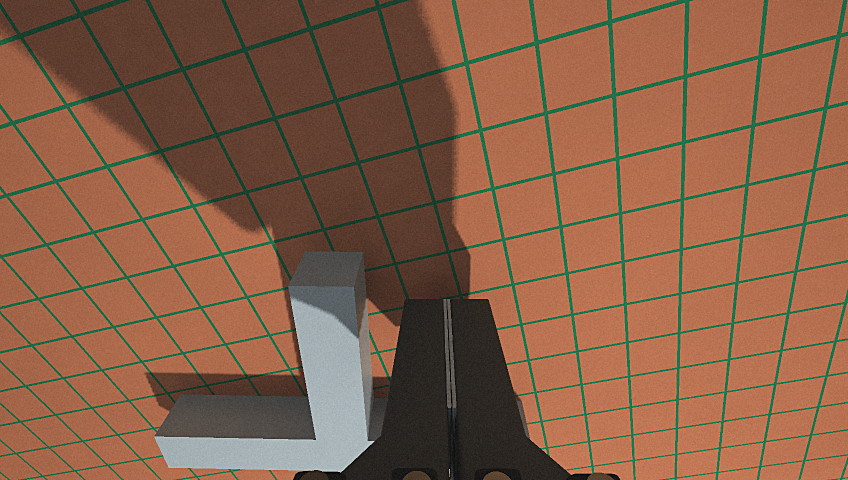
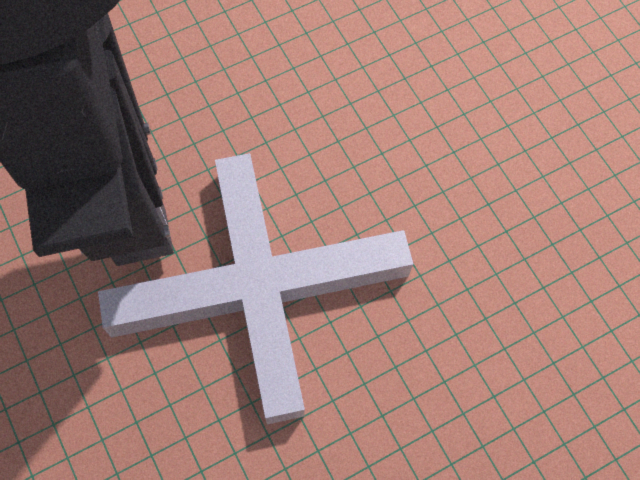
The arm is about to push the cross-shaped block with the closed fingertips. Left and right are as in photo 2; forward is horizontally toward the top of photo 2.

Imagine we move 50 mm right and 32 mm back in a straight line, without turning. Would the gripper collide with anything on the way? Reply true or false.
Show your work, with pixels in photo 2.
Path of the gripper's tip: [141, 236] to [261, 313]
Height above the table: 10 mm to 10 mm
After 16 mm, a finger hits the cross-shaped block at [148, 282].
Answer: true
